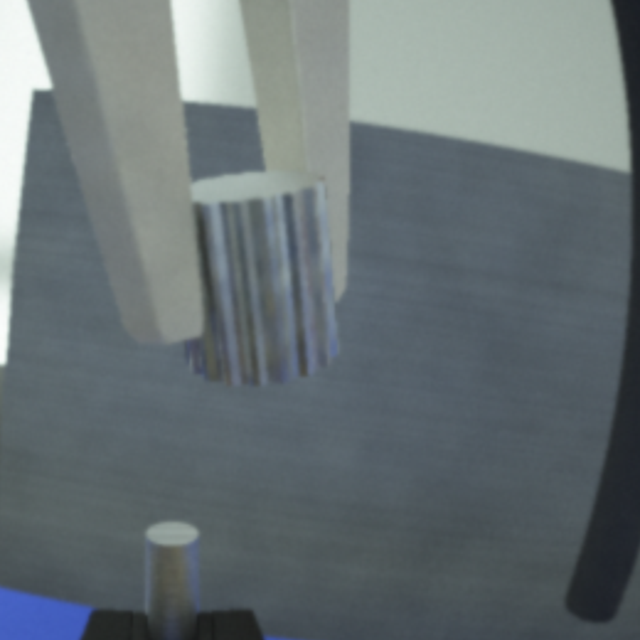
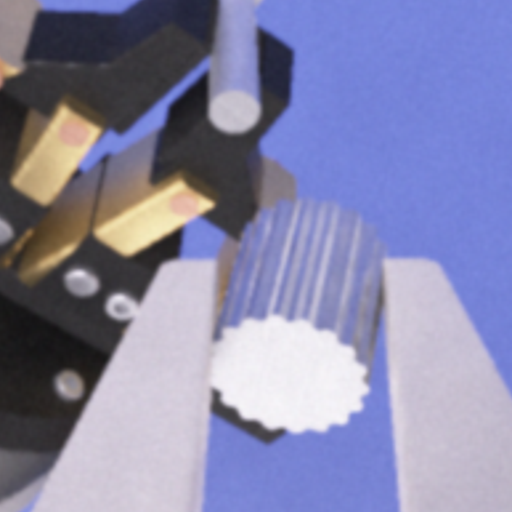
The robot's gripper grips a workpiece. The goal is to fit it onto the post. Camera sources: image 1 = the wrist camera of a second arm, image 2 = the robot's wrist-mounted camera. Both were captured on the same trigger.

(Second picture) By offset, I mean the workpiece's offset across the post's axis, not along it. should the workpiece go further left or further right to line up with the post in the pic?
further left
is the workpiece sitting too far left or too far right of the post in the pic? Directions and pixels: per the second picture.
too far right
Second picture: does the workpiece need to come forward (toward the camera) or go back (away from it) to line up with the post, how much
forward, 6.1 mm
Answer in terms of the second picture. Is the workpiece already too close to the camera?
No
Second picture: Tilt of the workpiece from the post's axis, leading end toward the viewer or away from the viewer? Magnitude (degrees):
Toward, 1.1°
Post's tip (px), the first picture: [172, 533]
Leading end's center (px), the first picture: [262, 353]
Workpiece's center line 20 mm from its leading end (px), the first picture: [244, 187]
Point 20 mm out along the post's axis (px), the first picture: [172, 378]
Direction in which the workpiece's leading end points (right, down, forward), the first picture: [0.14, 0.93, 0.33]
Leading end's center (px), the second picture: [314, 255]
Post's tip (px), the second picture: [234, 111]
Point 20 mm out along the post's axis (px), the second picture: [236, 206]
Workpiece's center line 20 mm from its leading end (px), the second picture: [286, 375]
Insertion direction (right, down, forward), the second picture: [0.00, -0.63, 0.77]
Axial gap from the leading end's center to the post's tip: 22.6 mm
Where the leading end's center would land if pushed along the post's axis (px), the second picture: [305, 145]
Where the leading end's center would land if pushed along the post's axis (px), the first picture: [256, 525]
